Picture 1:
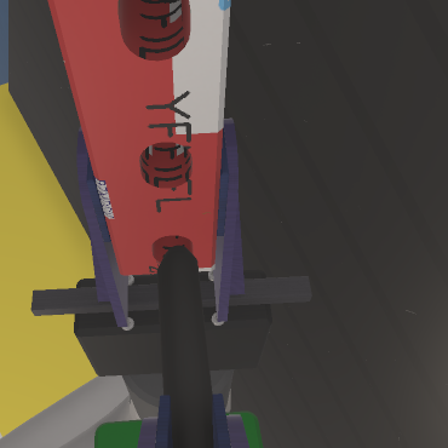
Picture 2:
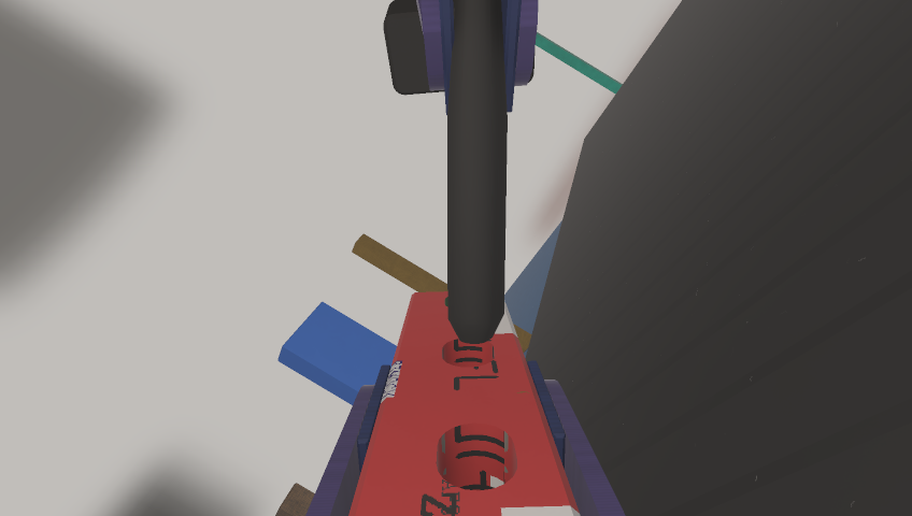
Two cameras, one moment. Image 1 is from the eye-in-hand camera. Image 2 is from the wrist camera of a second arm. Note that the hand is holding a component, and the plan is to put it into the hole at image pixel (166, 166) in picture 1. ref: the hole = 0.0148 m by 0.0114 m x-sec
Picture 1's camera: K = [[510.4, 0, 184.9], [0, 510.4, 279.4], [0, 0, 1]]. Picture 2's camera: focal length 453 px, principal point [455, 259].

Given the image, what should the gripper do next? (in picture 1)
Swing the component's back end 5 degrees away from the camera, pivoting on its leading end. Turn it 29 degrees counterclockwise, as seen from its back end. Move the component 1.3 mm left and 18.4 mm towards the camera. Then slide it straight in.
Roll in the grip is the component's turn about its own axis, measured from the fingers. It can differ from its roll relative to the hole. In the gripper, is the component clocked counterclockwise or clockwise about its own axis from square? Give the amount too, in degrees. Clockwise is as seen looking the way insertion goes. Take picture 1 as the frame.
clockwise, 29 degrees
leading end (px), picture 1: [175, 254]
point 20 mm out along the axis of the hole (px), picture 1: [169, 243]
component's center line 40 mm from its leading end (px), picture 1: [189, 417]
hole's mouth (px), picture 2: [468, 351]
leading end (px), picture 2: [476, 337]
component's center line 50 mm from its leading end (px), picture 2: [478, 28]
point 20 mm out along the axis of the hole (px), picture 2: [466, 262]
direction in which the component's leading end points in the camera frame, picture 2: [0.00, 0.99, 0.15]
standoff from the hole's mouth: 11.1 mm
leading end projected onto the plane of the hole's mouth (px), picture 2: [477, 395]
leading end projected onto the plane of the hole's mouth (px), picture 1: [174, 216]
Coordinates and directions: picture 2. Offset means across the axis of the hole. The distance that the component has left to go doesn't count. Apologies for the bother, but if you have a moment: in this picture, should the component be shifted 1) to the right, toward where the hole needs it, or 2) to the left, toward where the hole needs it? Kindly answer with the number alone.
2
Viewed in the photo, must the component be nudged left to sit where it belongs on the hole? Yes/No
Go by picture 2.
Yes
